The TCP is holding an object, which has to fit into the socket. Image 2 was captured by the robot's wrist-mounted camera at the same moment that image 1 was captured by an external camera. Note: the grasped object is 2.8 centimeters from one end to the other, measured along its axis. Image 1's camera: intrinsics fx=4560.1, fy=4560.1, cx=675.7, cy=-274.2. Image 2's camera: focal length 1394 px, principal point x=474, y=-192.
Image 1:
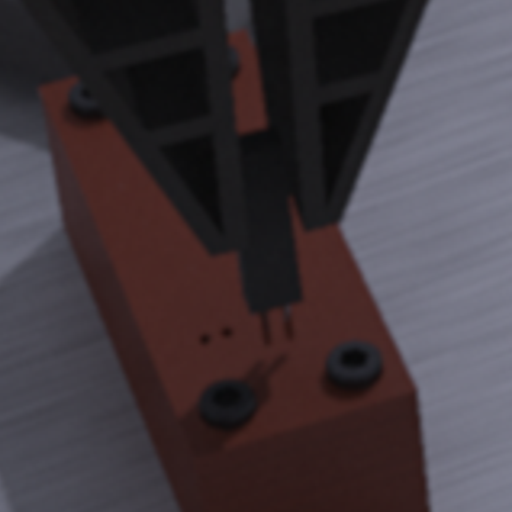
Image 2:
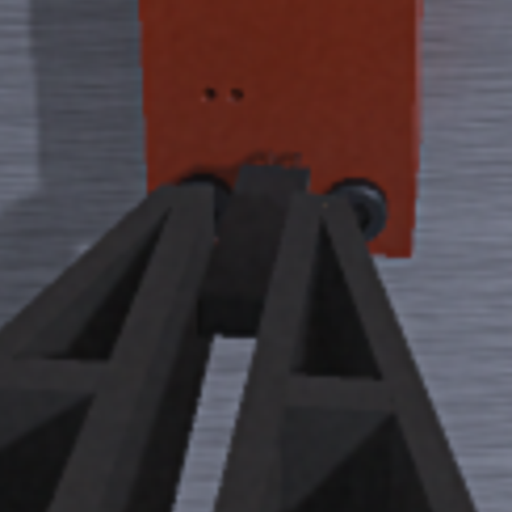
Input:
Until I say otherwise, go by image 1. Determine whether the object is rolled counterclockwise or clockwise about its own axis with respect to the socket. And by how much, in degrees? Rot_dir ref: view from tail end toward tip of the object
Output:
Hard to tell from this view: somewhere between 9° clockwise and 20° counterclockwise. I'd look again from closer, or from another side.
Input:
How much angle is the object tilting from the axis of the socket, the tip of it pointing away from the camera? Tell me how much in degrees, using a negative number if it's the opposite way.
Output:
-5
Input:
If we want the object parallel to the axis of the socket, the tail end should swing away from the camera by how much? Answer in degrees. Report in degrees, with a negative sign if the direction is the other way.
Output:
-5
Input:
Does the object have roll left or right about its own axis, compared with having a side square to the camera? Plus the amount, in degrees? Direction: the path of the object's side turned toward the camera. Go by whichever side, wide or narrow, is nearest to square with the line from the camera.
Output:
Can't tell exactly from this view: probably between 3° right and 37° right. I'd look again from closer, or from another side.
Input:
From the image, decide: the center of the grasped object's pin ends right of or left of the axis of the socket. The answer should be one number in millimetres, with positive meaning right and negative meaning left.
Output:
7
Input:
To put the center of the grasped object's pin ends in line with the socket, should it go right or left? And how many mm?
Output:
Left, 7 mm
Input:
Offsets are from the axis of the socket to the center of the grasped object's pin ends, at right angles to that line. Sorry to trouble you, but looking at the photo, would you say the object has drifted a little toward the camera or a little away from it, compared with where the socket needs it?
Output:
toward
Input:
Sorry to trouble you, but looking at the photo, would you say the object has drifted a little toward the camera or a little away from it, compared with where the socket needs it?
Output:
toward
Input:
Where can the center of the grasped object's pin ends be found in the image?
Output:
x=279, y=340
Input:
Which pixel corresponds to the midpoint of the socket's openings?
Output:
x=215, y=335
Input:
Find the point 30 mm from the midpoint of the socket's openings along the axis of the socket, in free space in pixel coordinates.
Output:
x=187, y=138
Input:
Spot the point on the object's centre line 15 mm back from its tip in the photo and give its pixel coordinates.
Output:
x=264, y=234
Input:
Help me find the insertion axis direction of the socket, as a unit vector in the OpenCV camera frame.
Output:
[0.04, 0.79, 0.61]
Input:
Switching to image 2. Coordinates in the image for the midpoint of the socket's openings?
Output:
x=222, y=95
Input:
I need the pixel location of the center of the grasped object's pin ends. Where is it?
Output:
x=283, y=155
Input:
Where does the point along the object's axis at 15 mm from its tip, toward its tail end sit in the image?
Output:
x=262, y=233
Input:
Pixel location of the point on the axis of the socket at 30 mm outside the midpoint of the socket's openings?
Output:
x=151, y=289
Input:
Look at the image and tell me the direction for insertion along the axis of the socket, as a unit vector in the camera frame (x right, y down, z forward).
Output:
[0.00, -0.27, 0.96]
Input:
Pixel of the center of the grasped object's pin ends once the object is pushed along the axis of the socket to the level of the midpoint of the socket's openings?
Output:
x=285, y=146
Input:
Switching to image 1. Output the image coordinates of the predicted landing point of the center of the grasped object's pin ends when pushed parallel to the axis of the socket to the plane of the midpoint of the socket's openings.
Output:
x=280, y=351
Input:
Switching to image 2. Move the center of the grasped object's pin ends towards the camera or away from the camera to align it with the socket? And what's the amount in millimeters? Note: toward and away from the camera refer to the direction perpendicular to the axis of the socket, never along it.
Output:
Towards, 3 mm
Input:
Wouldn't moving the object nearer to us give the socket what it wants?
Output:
Yes
